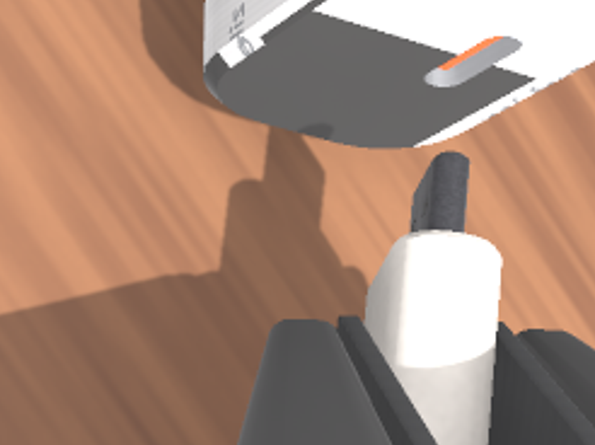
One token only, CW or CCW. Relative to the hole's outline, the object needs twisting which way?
CW
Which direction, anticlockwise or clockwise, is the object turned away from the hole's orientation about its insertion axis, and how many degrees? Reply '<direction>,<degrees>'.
anticlockwise,24.0
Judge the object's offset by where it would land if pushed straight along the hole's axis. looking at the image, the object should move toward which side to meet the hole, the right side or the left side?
the right side
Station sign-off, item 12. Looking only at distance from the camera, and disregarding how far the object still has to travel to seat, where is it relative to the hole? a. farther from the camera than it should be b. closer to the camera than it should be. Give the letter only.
a
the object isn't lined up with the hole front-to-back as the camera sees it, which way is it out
back, away from the camera
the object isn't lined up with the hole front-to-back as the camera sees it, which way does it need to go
forward, toward the camera
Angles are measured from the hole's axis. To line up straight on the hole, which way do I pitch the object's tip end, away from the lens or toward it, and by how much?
Toward the lens, 4.1°
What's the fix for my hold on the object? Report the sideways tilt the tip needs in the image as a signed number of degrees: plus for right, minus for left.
-4.2°
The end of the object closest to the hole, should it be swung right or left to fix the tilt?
It should be swung left.
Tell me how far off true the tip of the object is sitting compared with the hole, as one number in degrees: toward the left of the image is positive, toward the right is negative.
-4.2°
